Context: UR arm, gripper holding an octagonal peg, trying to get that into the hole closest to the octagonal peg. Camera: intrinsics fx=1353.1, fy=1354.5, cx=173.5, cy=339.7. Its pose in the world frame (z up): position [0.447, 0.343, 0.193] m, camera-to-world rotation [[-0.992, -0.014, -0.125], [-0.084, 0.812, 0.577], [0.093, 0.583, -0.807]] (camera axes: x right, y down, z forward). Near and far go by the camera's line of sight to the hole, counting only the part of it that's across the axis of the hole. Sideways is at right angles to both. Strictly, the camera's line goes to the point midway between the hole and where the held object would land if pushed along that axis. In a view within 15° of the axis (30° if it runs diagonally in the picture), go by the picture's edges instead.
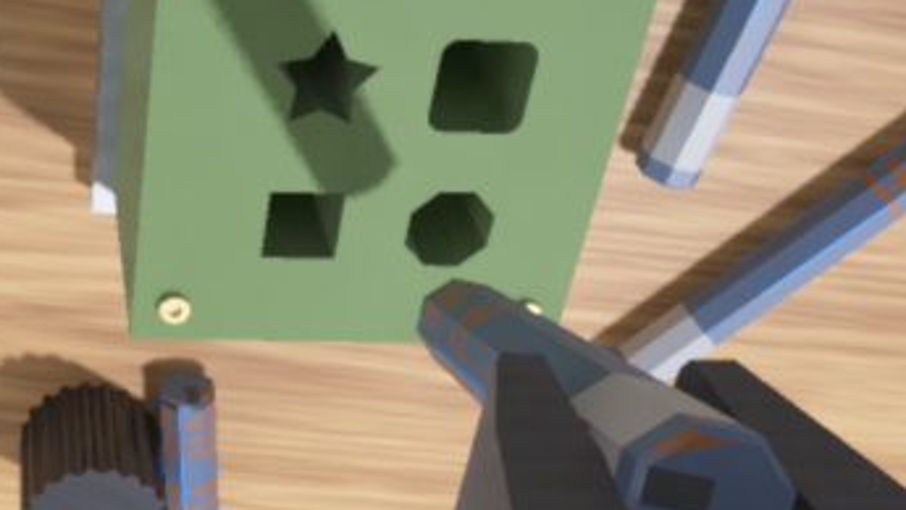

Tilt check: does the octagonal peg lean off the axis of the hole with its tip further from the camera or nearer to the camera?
further
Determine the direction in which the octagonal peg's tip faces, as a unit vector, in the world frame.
[-0.14, 0.44, -0.89]
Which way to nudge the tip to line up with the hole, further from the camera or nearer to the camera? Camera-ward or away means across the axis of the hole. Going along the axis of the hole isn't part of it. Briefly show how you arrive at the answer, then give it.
Tip at (459, 321), hole at (449, 229)
Gap along the axis ≈ 21.7 mm
Pushed straight in, it lands at (415, 225)
Its miss has a component of 17.9 px nearer to the camera
Scale that way ≈ 6.33 px/mm
Offset = 17.9 / 6.33 = 2.8 mm
=> further
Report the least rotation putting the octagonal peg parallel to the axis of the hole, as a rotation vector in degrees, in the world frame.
[-26, -8, 0]
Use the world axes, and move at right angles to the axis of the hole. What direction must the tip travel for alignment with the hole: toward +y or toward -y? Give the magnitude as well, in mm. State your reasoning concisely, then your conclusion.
Move to the right ≈ 3.6 mm, along [-0.84, -0.54, 0.00]
Move further from the camera ≈ 2.8 mm, along [-0.54, 0.84, 0.00]
y: 3.6 × -0.54 + 2.8 × 0.84 = 0.4 mm
=> 0.4 mm +y
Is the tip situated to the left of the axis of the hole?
yes
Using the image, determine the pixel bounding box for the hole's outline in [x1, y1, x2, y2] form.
[405, 191, 493, 266]
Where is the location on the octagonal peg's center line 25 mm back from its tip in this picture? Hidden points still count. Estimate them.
(508, 358)
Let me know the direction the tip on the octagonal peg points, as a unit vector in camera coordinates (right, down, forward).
[0.02, -0.16, 0.99]
